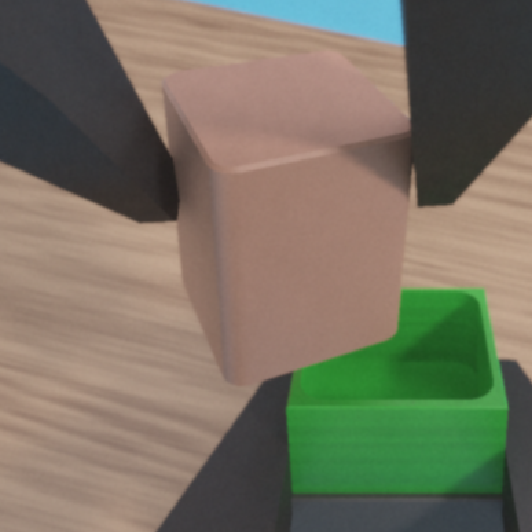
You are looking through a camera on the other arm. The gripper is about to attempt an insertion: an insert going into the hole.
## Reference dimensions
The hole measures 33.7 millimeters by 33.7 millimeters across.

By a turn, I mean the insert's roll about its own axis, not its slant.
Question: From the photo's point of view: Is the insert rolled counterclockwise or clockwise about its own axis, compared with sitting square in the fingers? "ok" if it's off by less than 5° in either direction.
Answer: Counterclockwise
